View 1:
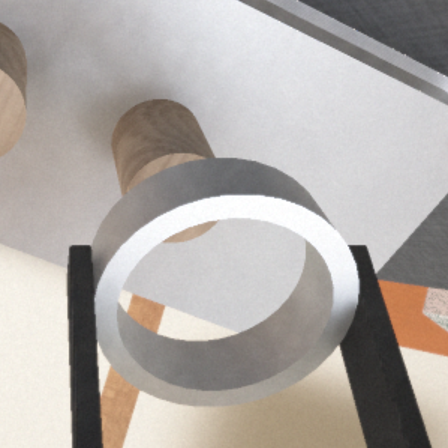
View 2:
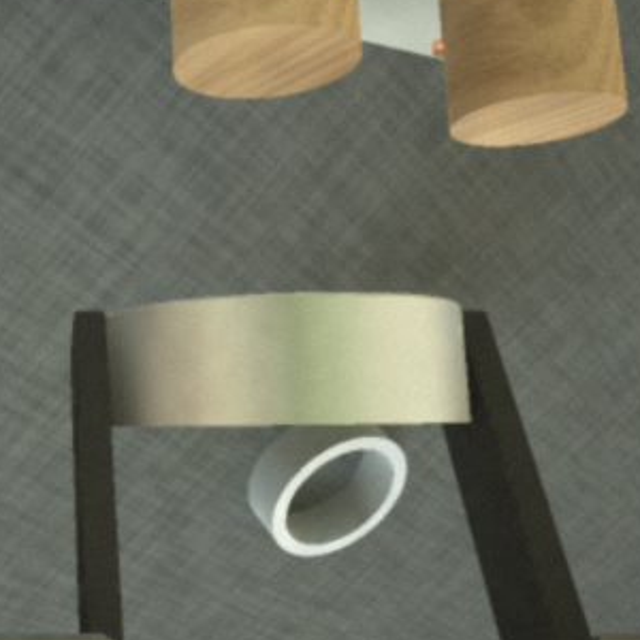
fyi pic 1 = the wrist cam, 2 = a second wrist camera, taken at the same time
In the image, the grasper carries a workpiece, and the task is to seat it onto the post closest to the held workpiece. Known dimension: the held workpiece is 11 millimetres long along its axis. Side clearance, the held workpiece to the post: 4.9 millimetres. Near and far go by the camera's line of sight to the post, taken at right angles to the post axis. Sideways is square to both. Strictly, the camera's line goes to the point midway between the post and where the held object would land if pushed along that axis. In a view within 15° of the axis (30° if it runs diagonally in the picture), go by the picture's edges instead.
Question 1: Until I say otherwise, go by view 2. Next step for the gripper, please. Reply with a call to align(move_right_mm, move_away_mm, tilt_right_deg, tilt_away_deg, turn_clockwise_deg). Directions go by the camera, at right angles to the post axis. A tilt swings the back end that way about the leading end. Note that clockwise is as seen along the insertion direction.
align(0.5, -3.9, 0, -2, 0)
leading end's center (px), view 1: [206, 265]
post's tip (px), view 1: [176, 199]
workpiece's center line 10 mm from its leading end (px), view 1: [221, 305]
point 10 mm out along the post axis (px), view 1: [186, 229]
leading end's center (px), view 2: [272, 314]
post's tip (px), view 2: [265, 64]
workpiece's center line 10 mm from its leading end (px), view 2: [277, 411]
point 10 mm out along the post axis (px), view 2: [269, 155]
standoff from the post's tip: 26.1 mm
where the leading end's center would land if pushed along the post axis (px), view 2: [261, 79]
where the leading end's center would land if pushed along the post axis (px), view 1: [176, 181]
